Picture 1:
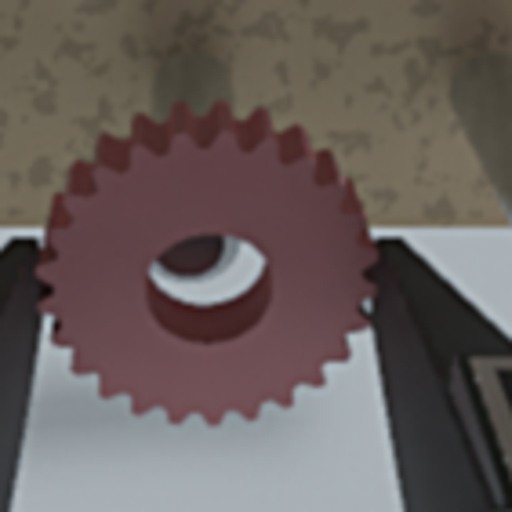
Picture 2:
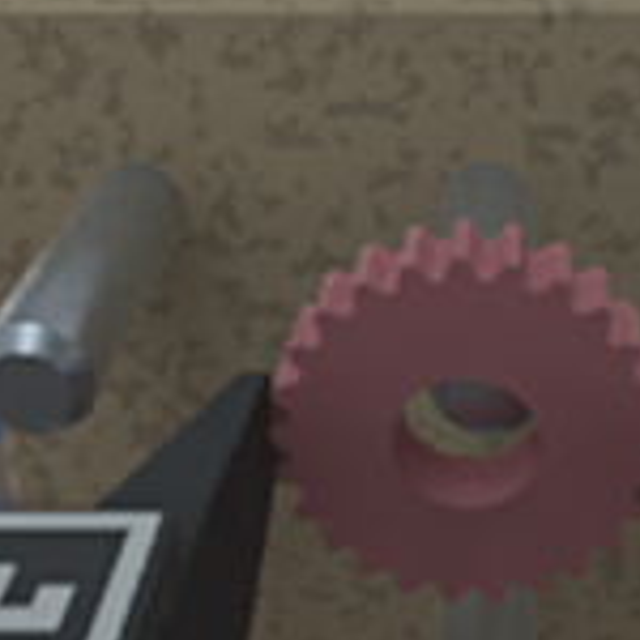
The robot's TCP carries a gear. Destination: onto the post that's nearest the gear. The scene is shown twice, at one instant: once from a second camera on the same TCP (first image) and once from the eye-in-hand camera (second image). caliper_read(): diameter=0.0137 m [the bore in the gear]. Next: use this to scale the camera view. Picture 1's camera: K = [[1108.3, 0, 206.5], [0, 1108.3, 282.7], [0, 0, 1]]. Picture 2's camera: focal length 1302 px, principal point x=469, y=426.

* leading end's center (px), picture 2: x=470, y=398
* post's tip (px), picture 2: x=491, y=390
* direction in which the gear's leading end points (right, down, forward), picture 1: [-0.04, -0.51, 0.86]
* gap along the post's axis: 1.5 mm
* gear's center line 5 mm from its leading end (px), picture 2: x=468, y=424
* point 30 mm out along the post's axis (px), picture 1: x=182, y=402
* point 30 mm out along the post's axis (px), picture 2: x=497, y=576
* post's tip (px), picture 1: x=187, y=245
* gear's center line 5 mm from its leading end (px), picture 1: x=207, y=273
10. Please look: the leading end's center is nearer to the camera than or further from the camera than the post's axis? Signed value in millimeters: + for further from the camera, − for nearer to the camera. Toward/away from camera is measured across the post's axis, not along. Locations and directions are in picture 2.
0.0
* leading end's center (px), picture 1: x=205, y=251
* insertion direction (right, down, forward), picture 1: [0.00, -0.51, 0.86]
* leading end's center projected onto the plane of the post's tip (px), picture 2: x=470, y=391
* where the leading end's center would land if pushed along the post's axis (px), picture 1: x=205, y=245
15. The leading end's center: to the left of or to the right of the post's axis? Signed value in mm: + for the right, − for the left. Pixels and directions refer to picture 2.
-2.0
